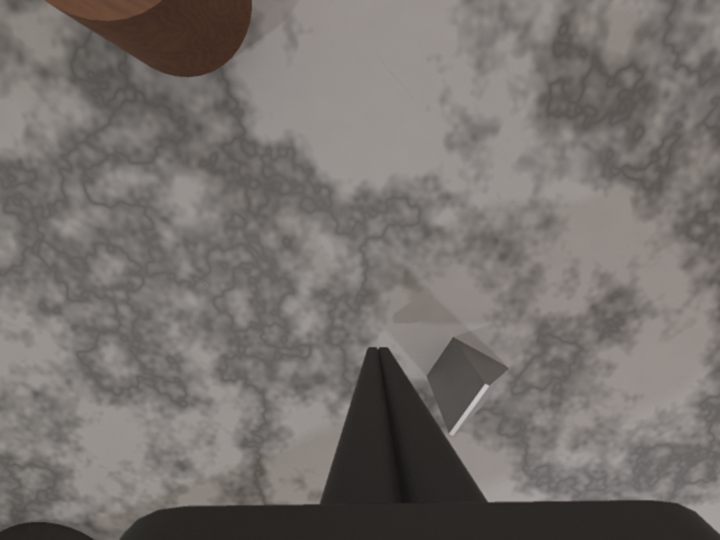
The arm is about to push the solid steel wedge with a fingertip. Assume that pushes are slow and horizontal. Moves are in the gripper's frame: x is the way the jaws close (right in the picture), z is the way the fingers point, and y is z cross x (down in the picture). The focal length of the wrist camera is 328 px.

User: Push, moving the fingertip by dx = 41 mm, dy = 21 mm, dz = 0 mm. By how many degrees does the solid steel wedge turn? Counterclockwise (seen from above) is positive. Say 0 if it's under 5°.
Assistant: 0

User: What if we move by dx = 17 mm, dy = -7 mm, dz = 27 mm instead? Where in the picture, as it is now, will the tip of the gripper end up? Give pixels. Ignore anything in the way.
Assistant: (405, 316)

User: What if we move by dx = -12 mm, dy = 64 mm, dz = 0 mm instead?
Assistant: (352, 466)

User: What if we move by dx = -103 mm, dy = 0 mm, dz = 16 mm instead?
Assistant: (175, 338)

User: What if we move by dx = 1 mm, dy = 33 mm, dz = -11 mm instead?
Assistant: (381, 428)

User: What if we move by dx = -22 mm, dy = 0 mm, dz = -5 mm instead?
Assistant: (329, 356)

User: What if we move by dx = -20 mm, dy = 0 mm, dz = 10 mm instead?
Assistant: (337, 342)
